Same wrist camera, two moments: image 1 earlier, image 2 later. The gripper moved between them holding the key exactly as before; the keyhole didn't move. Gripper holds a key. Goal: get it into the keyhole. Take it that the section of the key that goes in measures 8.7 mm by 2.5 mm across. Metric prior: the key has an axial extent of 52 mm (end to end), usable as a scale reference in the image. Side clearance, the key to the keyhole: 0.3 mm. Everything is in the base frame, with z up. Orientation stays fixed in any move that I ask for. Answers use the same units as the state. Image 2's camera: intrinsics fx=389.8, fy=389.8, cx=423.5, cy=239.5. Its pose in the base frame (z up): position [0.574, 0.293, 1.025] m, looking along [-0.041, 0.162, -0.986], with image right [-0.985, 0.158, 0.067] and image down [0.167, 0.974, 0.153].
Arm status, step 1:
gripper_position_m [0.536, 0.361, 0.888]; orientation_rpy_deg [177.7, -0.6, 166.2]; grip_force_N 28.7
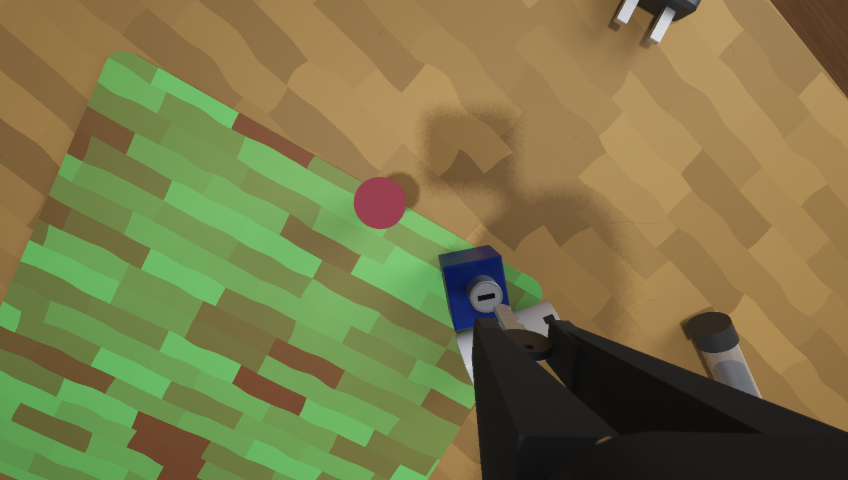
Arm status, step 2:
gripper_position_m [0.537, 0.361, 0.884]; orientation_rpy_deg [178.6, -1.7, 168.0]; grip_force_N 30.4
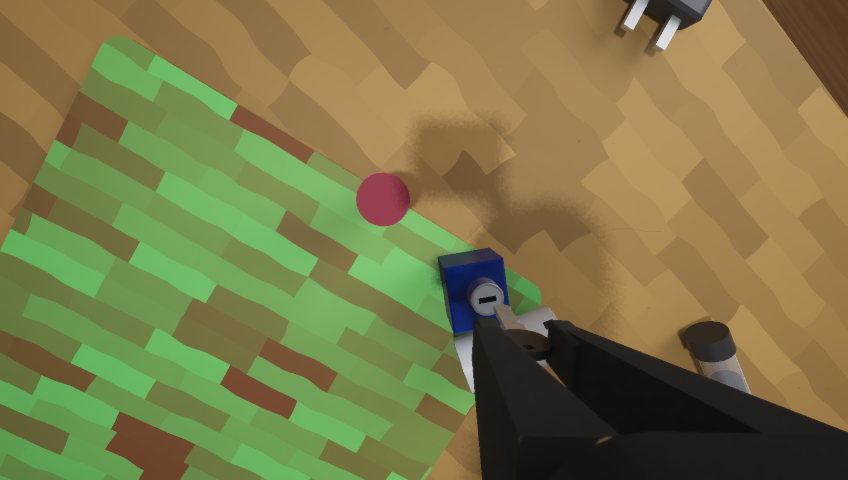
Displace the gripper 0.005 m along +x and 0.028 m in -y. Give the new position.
[0.542, 0.333, 0.884]
